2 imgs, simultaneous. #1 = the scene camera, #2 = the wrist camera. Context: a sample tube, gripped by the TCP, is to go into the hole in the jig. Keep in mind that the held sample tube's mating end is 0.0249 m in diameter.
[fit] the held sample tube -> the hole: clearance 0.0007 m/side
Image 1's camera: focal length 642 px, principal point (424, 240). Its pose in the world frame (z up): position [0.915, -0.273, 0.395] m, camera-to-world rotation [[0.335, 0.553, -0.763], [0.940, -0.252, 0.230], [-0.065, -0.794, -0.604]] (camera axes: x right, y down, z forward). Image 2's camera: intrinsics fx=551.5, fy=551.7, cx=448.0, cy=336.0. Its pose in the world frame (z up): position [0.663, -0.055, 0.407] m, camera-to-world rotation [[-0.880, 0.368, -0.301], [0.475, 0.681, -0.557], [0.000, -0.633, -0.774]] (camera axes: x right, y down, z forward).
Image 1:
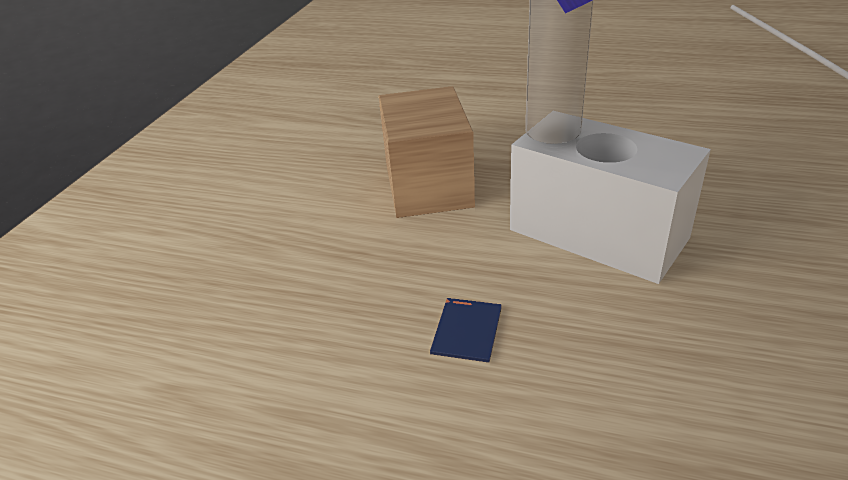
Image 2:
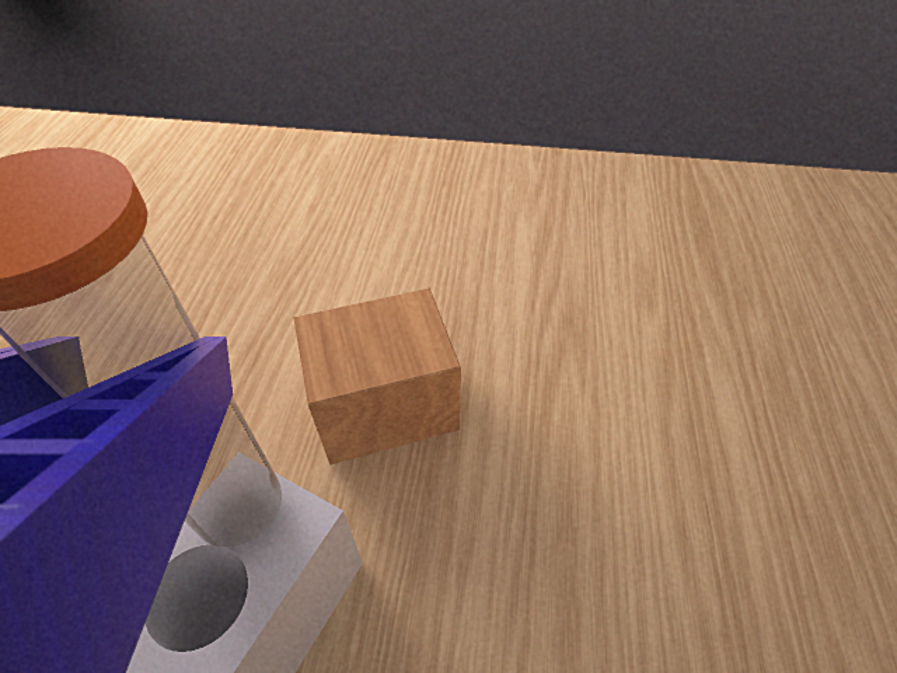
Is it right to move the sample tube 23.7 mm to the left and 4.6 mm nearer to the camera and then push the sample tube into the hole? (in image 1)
No. That move goes the wrong way. Move the sample tube 23.7 mm to the right and 4.6 mm nearer to the camera. Then slide it straight in.
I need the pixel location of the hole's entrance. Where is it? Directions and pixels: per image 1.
(606, 147)
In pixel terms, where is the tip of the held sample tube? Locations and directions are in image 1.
(553, 131)
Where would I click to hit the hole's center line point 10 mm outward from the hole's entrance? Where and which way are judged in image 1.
(608, 126)
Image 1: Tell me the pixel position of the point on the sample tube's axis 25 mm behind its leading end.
(556, 79)
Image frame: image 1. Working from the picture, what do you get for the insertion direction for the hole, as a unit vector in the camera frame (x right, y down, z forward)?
[0.07, 0.79, 0.60]
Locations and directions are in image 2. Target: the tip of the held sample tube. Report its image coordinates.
(238, 504)
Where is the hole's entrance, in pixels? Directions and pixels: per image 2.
(196, 595)
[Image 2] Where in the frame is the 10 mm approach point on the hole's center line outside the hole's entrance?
(182, 584)
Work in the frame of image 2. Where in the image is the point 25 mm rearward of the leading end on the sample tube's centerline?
(208, 464)
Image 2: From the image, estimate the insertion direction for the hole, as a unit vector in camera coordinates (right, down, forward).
[0.00, 0.63, 0.77]
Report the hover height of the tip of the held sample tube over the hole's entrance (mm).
3.9
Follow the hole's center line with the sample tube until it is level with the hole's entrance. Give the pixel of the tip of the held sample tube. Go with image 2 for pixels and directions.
(242, 509)
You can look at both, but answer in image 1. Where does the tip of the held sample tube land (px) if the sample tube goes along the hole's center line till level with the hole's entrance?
(552, 139)
